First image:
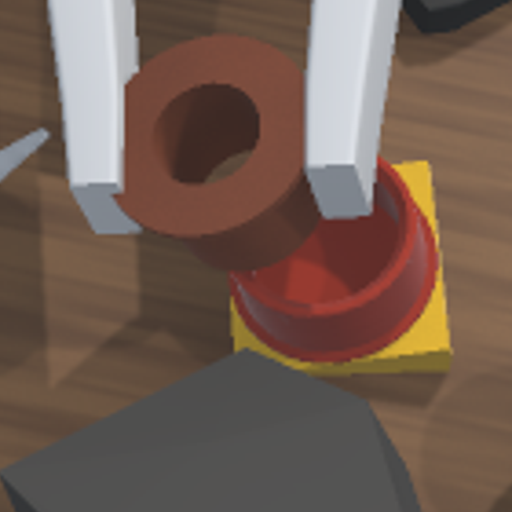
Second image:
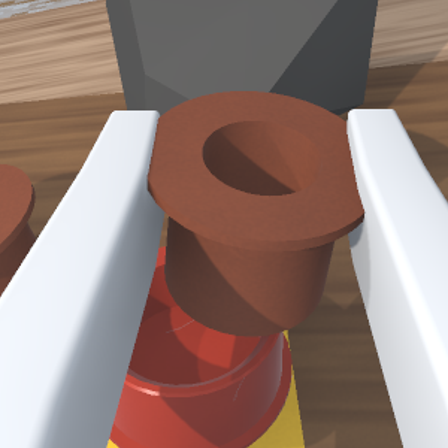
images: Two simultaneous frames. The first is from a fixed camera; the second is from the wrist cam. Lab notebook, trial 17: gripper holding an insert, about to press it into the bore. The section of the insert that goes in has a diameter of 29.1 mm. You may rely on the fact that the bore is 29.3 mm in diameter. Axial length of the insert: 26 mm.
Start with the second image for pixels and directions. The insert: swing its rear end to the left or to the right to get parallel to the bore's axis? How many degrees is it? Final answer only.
7 degrees left
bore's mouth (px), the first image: (318, 227)
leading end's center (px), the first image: (249, 199)
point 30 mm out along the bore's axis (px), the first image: (292, 150)
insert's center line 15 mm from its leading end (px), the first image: (224, 162)
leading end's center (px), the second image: (245, 270)
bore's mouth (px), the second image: (187, 309)
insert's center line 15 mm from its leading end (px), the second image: (255, 206)
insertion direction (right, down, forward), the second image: [-0.02, 0.87, 0.49]
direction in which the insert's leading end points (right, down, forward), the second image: [-0.13, 0.87, 0.47]
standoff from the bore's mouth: 1.11 cm
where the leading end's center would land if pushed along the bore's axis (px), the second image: (245, 313)
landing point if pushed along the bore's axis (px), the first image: (260, 226)
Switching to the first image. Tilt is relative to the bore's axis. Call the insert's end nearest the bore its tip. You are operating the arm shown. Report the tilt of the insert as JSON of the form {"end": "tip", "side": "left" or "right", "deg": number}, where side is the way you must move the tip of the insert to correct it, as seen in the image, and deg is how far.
{"end": "tip", "side": "left", "deg": 7}
